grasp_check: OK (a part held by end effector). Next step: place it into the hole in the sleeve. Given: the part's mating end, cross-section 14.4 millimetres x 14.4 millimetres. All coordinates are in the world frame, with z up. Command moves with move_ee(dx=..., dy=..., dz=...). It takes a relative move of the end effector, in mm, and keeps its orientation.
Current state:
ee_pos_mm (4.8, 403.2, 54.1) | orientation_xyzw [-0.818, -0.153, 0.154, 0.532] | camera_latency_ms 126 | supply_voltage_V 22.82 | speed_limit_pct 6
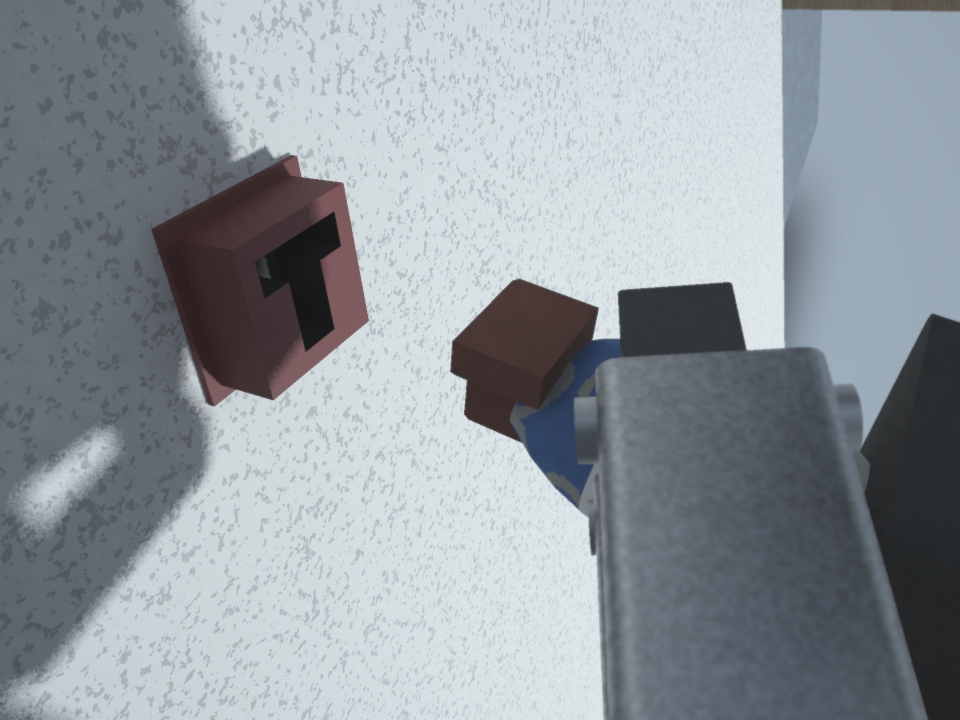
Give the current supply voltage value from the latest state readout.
22.82 V

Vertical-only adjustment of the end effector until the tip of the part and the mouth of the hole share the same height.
move_ee(dx=0.0, dy=0.0, dz=-23.7)
